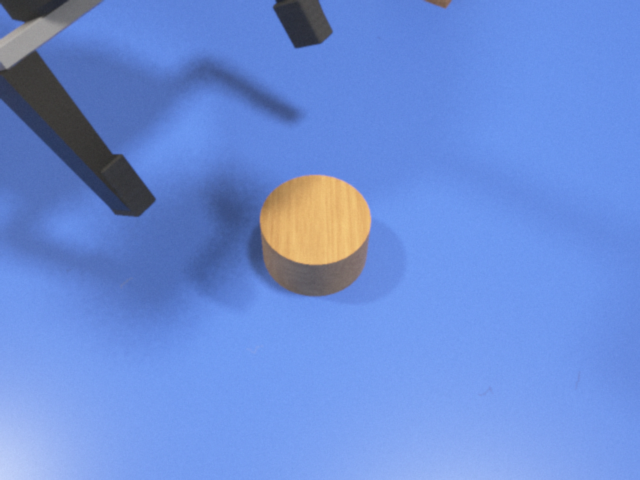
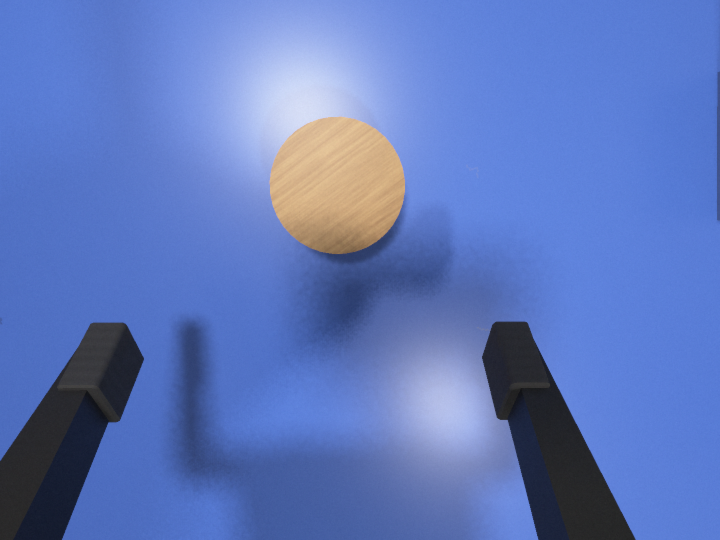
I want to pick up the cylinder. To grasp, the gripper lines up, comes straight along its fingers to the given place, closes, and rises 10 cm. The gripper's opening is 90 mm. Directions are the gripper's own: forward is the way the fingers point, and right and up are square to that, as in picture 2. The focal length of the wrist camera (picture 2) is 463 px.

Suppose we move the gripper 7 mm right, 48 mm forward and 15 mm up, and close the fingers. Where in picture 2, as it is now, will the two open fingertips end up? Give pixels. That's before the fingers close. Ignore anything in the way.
[196, 187] and [485, 188]

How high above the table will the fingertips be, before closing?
13 mm

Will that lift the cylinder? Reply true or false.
true

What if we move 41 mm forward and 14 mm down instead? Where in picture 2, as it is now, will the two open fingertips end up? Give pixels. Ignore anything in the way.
[189, 269] and [453, 269]

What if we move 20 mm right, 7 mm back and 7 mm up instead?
[203, 345] and [584, 344]

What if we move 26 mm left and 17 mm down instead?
[62, 379] and [383, 377]

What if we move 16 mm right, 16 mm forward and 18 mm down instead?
[226, 335] and [516, 334]

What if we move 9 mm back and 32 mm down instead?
[161, 437] and [471, 434]
